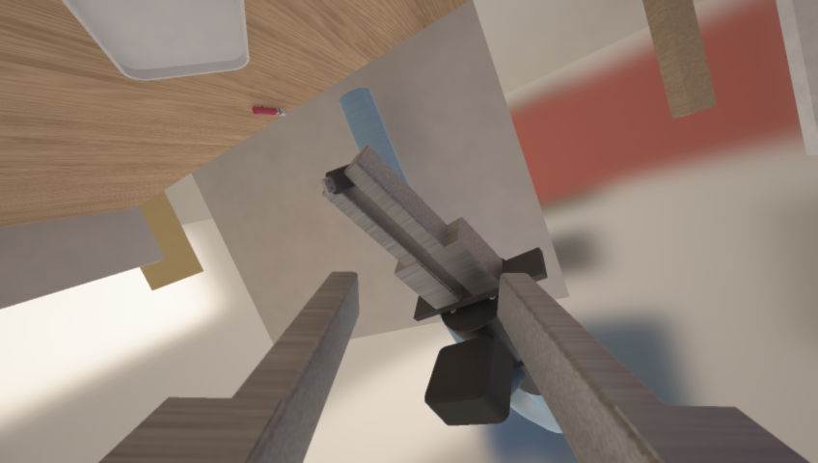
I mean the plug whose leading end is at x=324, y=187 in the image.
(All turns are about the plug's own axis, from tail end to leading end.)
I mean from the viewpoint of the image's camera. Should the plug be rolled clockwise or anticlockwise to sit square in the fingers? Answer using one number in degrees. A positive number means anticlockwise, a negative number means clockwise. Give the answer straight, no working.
+21
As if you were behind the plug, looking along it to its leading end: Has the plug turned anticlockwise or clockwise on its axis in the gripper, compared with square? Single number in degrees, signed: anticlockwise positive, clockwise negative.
+21
